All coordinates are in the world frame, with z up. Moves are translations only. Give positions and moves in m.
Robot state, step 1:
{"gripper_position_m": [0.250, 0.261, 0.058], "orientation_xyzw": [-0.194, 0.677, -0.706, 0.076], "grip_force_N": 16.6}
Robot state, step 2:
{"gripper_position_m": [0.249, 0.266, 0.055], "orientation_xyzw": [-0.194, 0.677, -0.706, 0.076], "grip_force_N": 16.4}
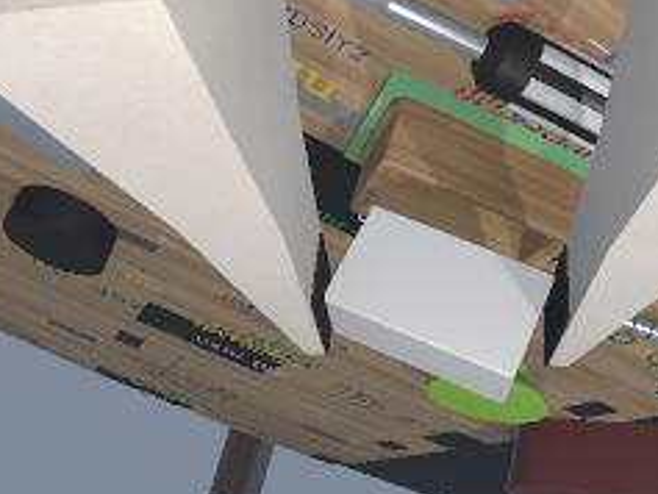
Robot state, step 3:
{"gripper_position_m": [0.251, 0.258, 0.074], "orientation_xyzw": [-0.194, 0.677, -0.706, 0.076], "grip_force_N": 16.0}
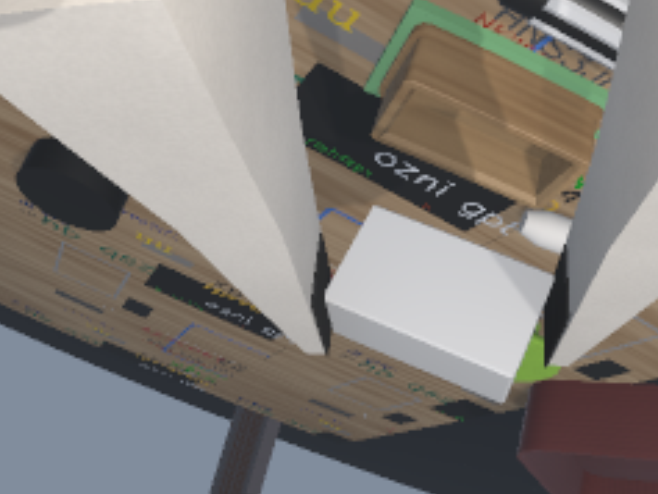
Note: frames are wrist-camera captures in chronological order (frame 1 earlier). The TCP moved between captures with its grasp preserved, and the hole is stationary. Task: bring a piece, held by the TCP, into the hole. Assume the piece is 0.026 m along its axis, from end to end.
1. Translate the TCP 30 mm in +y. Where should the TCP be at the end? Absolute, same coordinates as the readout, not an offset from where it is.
[0.251, 0.288, 0.074]

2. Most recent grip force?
16.0 N

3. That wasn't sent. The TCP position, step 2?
[0.249, 0.266, 0.055]
